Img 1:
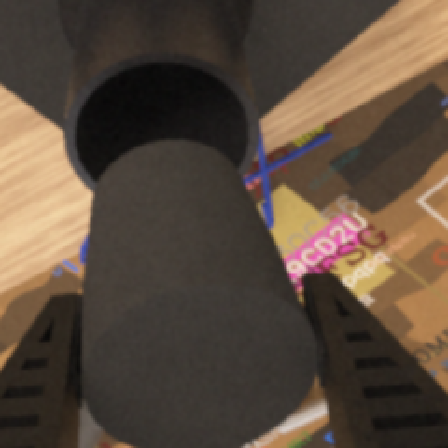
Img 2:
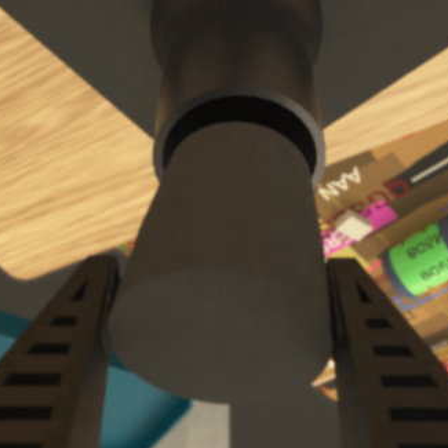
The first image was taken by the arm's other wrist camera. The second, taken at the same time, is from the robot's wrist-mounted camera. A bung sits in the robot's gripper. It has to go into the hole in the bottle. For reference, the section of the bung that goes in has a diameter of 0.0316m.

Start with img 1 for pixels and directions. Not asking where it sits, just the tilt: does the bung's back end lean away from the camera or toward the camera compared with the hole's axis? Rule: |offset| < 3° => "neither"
neither
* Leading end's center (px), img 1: [168, 204]
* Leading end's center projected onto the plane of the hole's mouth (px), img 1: [166, 160]
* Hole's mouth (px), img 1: [162, 137]
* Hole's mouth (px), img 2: [239, 162]
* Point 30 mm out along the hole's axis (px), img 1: [167, 248]
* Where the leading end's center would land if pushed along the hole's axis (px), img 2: [238, 141]
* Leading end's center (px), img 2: [238, 182]
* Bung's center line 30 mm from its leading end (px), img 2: [223, 305]
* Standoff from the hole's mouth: 13 mm
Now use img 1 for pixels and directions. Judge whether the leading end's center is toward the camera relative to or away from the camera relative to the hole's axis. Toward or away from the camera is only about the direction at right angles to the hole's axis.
Away
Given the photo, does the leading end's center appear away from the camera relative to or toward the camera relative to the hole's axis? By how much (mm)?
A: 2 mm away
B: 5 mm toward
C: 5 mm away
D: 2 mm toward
C
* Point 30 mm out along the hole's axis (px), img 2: [241, 268]
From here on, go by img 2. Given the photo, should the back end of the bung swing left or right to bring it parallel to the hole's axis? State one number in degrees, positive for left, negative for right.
-5
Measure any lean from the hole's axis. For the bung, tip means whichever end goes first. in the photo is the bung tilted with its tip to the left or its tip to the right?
right
